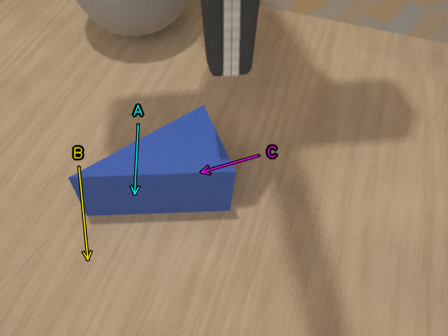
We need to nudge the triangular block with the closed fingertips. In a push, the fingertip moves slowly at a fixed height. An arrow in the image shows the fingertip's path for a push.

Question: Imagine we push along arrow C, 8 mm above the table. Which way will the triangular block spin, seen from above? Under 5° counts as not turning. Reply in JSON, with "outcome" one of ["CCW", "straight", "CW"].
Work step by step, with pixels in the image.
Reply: The push goes from [258, 155] to [201, 172].
In the image, it goes mostly left.
The center of mass is at [172, 171]. Projected to the push's height, it's at [173, 180].
The push's line passes through the center of mass.
Pushing left, through the center of mass, slides it with almost no turn.
Answer: {"outcome": "straight"}
